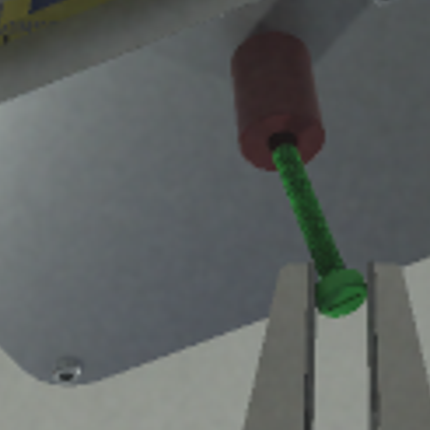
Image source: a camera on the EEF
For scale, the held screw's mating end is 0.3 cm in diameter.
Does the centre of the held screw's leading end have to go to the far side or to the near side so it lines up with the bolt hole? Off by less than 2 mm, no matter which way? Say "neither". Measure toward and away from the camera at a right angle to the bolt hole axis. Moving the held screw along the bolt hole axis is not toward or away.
neither
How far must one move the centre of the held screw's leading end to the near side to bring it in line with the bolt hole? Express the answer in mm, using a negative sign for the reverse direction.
-0.7
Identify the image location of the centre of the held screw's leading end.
[284, 152]
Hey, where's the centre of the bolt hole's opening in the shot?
[282, 143]
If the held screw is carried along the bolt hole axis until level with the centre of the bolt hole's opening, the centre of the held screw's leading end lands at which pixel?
[282, 139]
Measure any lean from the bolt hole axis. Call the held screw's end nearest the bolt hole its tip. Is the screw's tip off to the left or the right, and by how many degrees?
The left, 10.7°
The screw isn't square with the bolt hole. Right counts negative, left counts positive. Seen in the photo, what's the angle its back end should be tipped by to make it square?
10.7°
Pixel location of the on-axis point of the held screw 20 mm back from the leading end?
[340, 293]
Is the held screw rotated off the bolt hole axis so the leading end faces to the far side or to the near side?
Near side
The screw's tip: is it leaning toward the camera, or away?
toward
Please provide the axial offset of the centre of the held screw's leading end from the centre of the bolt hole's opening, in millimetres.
2.1 mm
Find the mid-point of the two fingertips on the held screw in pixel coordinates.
[341, 281]
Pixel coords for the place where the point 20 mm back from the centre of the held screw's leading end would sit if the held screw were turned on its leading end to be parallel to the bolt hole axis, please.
[304, 292]
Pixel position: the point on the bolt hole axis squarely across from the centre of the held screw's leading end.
[284, 156]
